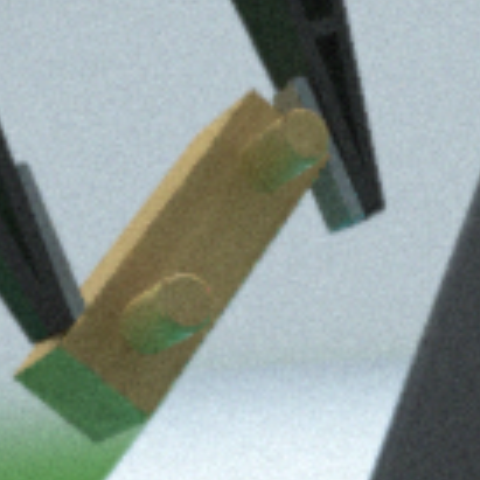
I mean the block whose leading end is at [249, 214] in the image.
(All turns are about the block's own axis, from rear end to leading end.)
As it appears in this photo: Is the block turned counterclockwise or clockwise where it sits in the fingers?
Counterclockwise
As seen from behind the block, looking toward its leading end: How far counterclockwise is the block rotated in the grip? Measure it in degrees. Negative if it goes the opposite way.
-31
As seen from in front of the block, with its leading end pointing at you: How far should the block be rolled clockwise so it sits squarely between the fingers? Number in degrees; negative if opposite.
31
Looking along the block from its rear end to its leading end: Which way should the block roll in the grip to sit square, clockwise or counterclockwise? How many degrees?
31 degrees counterclockwise
